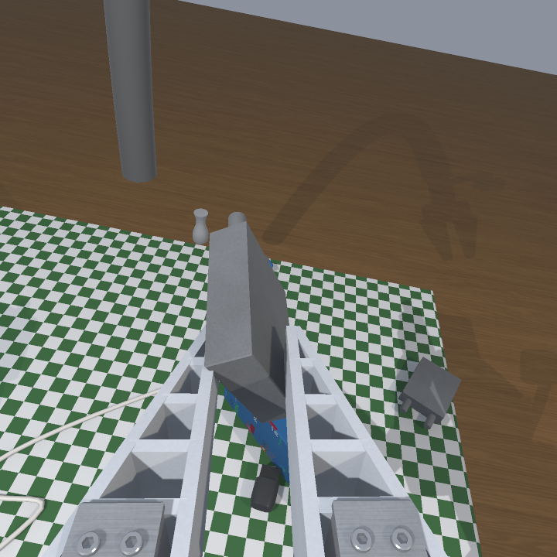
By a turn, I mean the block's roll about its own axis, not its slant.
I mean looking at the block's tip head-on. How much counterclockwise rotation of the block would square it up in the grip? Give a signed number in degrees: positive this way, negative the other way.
23

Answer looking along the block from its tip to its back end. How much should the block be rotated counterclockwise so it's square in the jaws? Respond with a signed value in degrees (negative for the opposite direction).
23

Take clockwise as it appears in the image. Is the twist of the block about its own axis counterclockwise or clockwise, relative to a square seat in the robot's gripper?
counterclockwise

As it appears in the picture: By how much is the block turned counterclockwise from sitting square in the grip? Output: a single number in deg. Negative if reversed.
23
